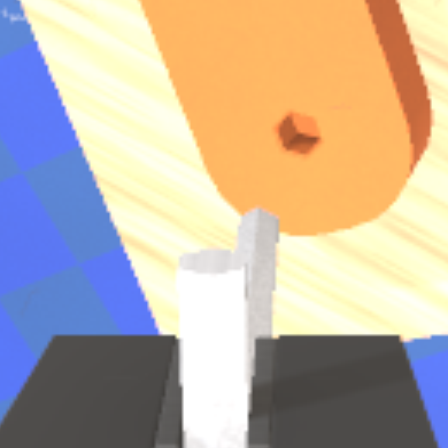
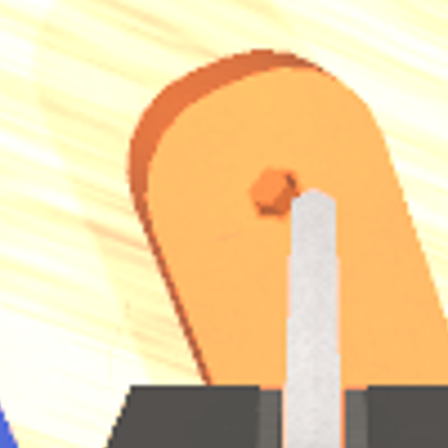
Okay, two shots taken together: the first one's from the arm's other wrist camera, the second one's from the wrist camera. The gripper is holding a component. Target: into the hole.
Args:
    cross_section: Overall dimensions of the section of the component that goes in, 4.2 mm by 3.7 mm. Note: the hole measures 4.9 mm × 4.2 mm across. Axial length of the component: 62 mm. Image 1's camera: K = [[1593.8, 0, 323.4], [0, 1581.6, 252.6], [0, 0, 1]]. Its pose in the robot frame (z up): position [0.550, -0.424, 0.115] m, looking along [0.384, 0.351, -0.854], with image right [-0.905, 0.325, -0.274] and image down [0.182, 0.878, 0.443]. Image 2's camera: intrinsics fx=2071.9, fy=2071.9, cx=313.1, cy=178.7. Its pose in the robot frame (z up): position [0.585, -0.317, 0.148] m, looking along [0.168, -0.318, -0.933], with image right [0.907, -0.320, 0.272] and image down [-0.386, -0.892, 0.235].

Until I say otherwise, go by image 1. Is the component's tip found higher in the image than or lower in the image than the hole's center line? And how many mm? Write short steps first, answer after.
Tip at x=259, y=226, hole at x=297, y=135
Gap along the axis ≈ 16.2 mm
Pushed straight in, it lands at x=307, y=160
Its miss has a component of 23.5 px toward the bottom of the picture
Scale that way ≈ 8.82 px/mm
Offset = 23.5 / 8.82 = 2.7 mm
Answer: lower, 2.7 mm
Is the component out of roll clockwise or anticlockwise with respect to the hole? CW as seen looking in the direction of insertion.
clockwise
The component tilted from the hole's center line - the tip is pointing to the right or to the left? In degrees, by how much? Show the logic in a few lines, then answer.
Tip at x=259, y=226
30 mm back along its center line: x=244, y=364
If it were straight, that would be at x=142, y=388
The difference has a component of 99.6 px to the right
At about 12.18 px/mm, that's 99.6 / 12.18 = 8.2 mm
Its tail end leans asin(8.2 / 30) = 16° that way, so its tip points to the left
Answer: left, 16°
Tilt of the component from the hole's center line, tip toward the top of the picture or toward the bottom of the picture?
down
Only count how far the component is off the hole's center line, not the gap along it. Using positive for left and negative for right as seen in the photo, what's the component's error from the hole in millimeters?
-1.0 mm
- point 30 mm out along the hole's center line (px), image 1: x=198, y=265
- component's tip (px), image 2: x=313, y=210
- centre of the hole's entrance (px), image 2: x=276, y=194
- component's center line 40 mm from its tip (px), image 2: x=312, y=421
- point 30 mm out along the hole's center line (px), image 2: x=374, y=286
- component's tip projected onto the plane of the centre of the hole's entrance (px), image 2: x=265, y=166
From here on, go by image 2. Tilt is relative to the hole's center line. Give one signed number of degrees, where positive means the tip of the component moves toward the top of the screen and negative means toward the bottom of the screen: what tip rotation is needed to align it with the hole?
-5
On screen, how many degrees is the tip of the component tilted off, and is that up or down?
5°, up
